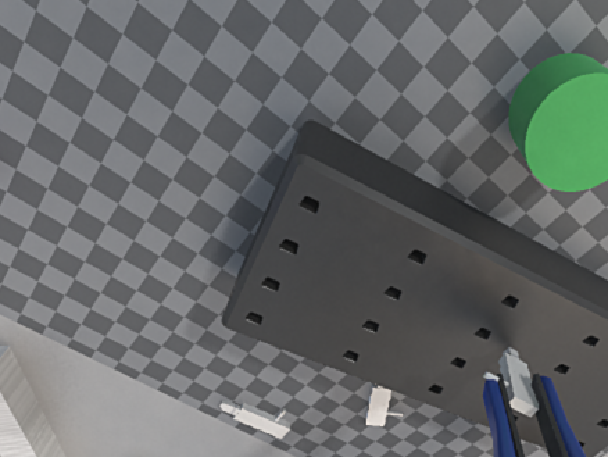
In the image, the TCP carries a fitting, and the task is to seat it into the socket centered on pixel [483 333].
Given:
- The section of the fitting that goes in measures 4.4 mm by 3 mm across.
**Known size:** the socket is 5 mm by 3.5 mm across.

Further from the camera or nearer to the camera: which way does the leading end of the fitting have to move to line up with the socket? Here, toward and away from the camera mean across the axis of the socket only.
nearer
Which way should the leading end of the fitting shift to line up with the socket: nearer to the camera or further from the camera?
nearer
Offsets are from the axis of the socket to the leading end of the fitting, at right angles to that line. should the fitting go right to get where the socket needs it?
no
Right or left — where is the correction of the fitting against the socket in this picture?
Left
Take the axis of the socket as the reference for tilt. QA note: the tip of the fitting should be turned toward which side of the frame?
Left
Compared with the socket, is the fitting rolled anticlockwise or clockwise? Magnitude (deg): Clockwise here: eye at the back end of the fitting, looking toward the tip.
Hard to tell from this view: somewhere between 25.0° clockwise and 6.0° anticlockwise. I'd look again from closer, or from another side.
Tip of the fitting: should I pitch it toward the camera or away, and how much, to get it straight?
Toward, 12.4°
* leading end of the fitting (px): (510, 350)
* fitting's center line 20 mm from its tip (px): (517, 384)
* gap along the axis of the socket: 1.6 mm
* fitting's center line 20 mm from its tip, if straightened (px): (524, 395)
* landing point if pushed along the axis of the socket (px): (509, 346)
